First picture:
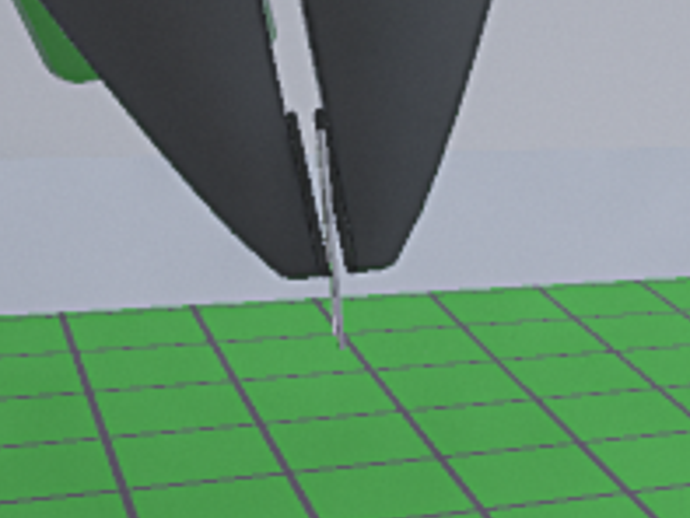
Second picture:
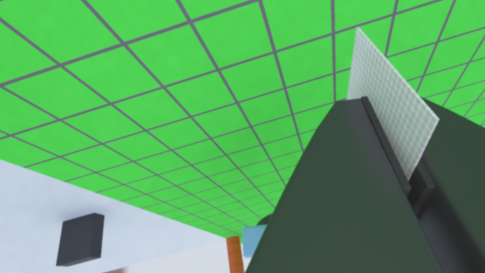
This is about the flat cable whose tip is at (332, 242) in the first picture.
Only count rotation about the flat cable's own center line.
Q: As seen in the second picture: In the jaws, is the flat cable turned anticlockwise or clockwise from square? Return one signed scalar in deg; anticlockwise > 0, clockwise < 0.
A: +6
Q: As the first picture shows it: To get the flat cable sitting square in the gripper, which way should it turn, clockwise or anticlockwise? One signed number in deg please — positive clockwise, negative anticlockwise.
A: -6
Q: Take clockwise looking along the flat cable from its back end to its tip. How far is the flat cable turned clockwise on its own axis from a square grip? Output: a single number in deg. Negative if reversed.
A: -6
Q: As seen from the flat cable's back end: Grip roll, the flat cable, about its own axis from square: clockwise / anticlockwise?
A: anticlockwise
